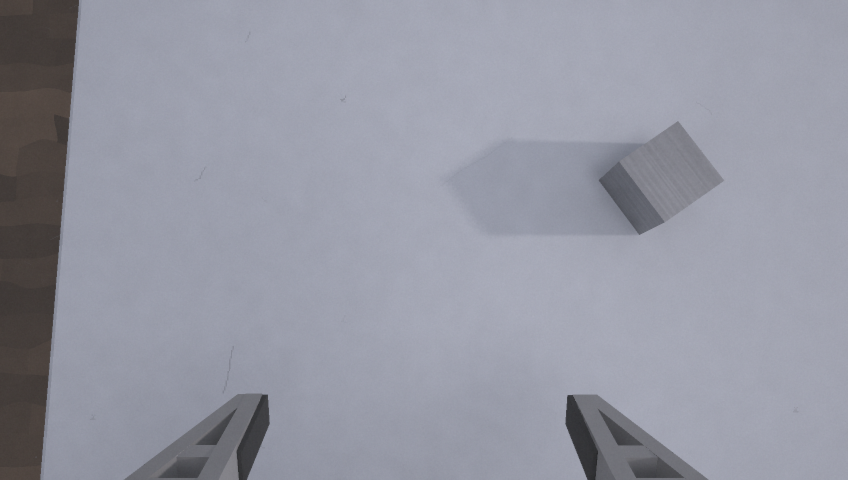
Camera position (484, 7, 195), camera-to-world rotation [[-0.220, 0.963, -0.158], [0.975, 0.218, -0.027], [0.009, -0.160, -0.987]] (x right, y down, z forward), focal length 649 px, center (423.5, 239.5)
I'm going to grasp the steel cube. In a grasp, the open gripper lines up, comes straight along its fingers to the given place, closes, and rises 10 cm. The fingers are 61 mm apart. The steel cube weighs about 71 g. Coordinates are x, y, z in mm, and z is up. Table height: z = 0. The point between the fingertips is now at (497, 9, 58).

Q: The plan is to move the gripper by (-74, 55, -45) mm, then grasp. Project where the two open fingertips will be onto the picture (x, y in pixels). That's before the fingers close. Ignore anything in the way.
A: (554, 180) and (764, 181)

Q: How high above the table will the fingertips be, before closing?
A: 12 mm

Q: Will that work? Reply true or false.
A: true
